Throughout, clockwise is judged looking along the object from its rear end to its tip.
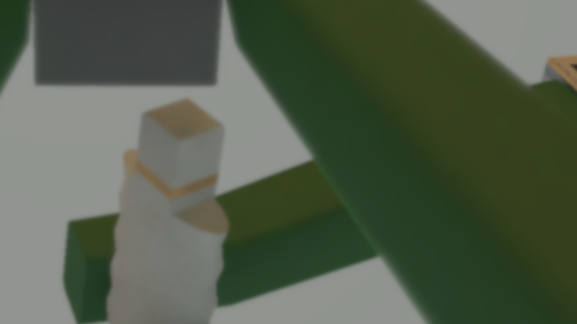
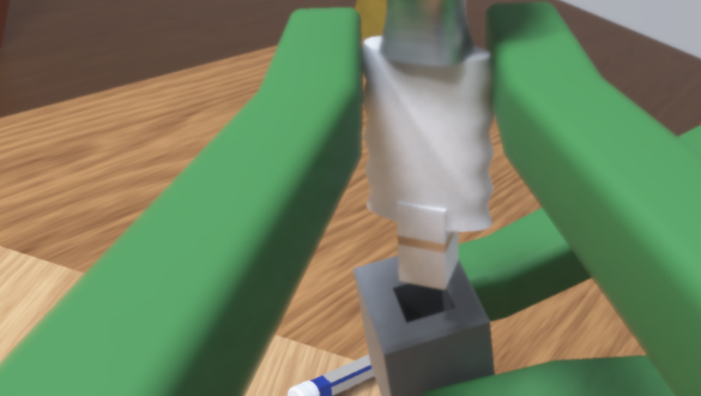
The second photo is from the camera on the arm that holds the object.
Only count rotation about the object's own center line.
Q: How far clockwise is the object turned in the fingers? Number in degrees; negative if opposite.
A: 20

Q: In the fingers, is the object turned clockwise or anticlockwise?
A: Clockwise

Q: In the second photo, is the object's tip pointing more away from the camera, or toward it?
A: Away
